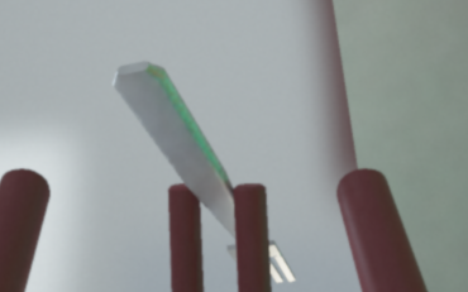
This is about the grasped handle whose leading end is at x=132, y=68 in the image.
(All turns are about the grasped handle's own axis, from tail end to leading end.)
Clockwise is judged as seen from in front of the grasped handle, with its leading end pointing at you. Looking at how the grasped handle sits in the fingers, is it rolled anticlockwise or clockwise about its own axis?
anticlockwise
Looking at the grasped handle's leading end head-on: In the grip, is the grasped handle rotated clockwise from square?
no
